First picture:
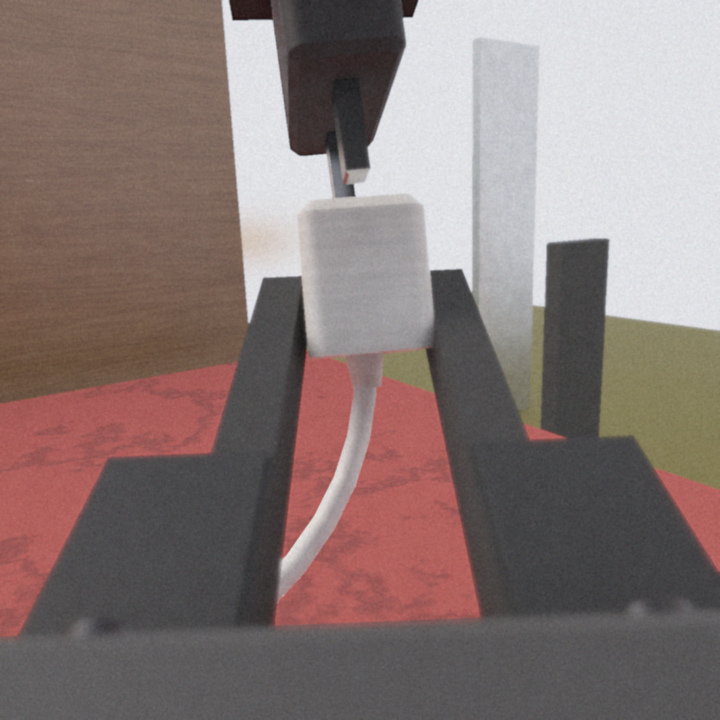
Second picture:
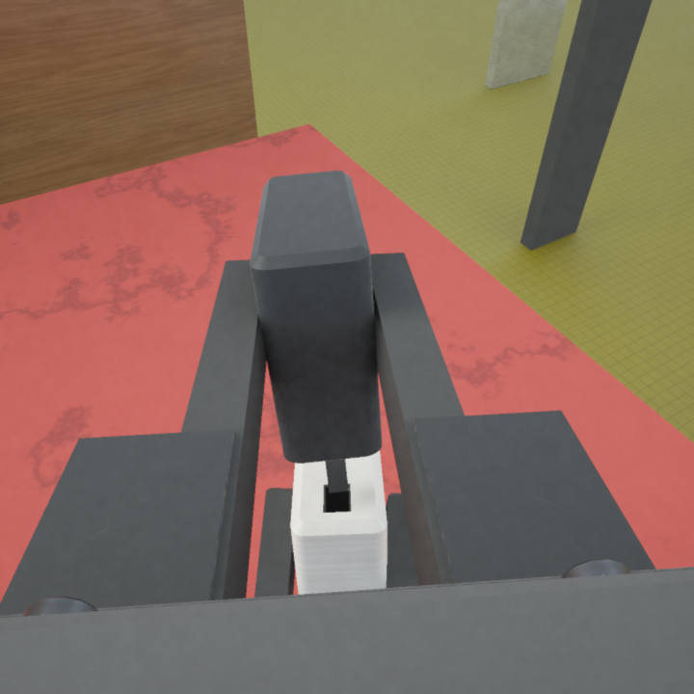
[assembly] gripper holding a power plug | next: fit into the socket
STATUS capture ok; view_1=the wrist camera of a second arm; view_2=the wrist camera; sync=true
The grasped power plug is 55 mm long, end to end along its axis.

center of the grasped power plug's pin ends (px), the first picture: (350, 197)
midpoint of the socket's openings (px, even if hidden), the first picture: (352, 221)
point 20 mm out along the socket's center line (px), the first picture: (343, 111)
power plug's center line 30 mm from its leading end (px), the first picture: (328, 32)
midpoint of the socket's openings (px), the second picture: (336, 462)
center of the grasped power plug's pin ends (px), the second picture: (335, 447)
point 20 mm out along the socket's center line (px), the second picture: (332, 390)
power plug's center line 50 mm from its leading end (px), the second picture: (310, 234)
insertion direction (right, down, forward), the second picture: [0.03, 0.85, 0.52]
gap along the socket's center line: 4.4 mm
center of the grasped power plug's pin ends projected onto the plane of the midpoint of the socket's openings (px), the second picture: (336, 462)
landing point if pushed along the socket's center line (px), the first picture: (352, 221)
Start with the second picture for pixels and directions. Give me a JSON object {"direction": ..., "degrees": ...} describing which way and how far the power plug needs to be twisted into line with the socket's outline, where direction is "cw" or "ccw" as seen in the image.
{"direction": "cw", "degrees": 2.4}
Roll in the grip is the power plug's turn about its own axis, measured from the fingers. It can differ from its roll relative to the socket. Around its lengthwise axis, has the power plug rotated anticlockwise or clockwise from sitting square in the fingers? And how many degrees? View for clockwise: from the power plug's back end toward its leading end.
0.0°
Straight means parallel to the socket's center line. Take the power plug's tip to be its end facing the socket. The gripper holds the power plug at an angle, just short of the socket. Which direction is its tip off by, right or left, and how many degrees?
Right, 2.7 degrees
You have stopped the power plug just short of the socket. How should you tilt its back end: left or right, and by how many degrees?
Right, 2.7°
